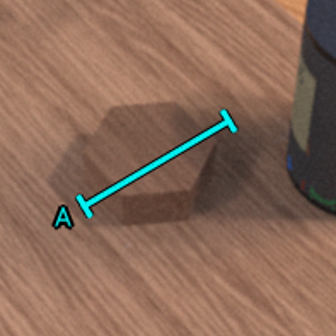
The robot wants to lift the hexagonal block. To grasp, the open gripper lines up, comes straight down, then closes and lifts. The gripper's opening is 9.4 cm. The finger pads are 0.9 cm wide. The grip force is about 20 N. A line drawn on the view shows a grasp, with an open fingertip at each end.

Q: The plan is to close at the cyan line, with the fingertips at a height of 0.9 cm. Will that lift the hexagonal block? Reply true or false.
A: true
